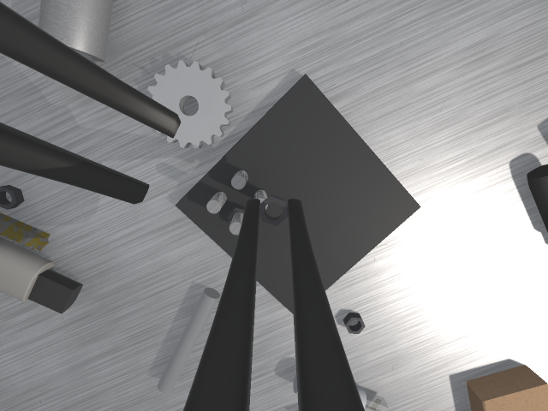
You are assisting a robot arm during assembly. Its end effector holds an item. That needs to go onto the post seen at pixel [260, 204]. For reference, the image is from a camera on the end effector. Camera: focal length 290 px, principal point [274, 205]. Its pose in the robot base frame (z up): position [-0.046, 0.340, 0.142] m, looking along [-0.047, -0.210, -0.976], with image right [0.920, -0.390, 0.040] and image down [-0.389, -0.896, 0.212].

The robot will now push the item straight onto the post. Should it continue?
No. Tilt the item's tail end 6° to the right, pivoting on its leading end. Move the item 0.005 m to the left and 0.001 m toward the bottom of the picture. Then guide it straight on.
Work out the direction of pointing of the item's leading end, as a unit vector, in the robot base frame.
[0.10, -0.04, -0.99]
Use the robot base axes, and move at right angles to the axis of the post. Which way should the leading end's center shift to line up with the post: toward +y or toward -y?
+y
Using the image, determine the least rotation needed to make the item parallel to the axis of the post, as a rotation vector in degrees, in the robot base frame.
[3, 6, 0]
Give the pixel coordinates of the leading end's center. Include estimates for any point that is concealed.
[274, 208]
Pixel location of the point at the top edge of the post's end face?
[260, 197]
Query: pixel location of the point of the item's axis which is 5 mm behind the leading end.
[273, 211]
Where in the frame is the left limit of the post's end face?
[253, 204]
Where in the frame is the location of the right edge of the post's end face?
[267, 204]
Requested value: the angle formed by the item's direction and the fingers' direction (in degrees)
27
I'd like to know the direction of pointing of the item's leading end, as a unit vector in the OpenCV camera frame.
[0.07, -0.21, 0.98]
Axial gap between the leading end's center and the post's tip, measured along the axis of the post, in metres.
Hard to tell when looking along the axis: about 0.008 to 0.021 m. A look from the side would help.
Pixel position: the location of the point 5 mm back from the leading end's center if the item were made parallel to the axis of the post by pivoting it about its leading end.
[275, 211]
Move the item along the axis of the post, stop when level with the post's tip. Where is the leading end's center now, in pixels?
[273, 202]
